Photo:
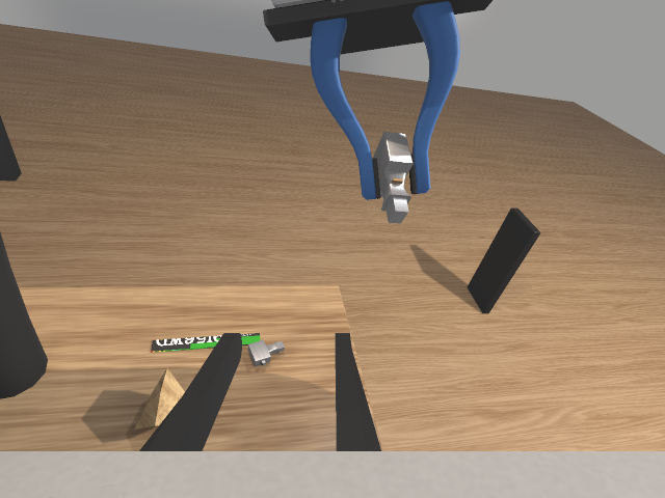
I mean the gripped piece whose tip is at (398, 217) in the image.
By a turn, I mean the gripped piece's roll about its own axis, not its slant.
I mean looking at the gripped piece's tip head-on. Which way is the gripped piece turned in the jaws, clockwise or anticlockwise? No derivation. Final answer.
clockwise
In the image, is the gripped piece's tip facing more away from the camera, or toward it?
toward
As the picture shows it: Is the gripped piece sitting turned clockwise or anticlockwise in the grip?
clockwise
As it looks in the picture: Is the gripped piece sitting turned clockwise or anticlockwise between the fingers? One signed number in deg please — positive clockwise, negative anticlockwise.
19
